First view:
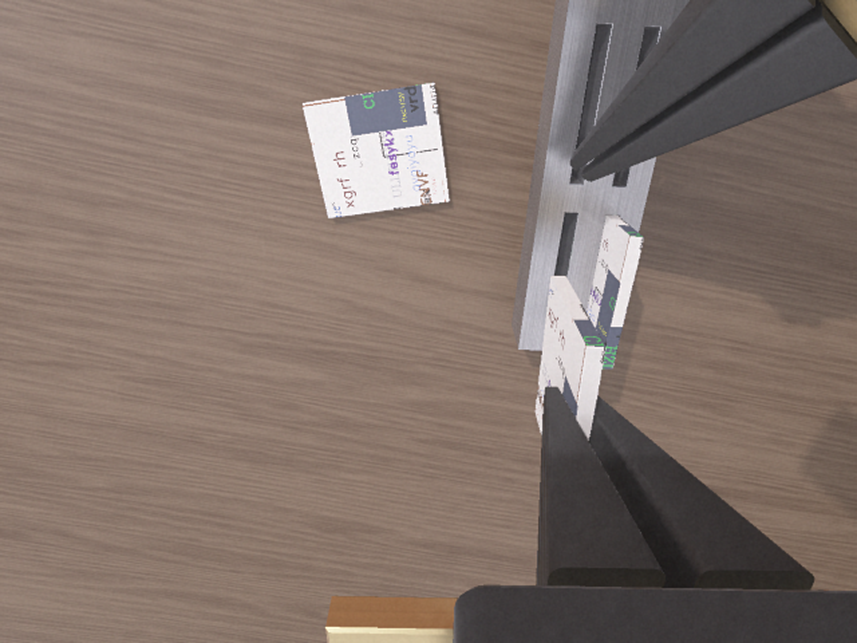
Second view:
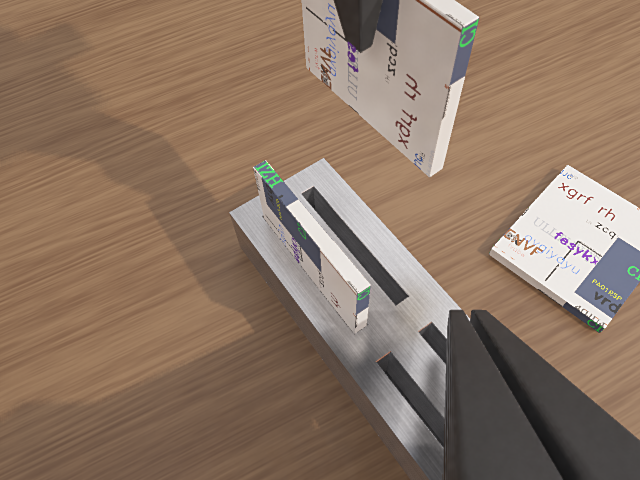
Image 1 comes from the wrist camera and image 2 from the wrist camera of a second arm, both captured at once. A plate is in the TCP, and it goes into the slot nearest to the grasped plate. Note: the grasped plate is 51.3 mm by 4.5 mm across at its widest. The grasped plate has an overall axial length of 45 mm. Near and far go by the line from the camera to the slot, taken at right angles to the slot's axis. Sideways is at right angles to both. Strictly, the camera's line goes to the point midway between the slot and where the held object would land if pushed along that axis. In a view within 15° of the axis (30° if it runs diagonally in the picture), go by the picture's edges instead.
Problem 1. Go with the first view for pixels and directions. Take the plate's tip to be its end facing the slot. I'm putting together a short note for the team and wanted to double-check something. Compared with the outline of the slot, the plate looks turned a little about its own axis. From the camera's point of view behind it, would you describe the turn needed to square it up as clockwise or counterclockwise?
Clockwise
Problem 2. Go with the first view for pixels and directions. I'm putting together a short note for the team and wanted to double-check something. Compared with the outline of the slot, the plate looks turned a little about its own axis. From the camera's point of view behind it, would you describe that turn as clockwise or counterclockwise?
Counterclockwise
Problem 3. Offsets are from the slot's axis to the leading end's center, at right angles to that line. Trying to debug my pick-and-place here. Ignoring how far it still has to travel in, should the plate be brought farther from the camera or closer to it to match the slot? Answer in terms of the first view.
Closer
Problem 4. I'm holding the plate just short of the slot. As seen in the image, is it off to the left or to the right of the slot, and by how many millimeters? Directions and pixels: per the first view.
To the left, 14 mm
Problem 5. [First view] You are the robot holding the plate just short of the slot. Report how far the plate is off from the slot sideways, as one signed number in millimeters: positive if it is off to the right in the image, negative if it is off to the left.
-14 mm
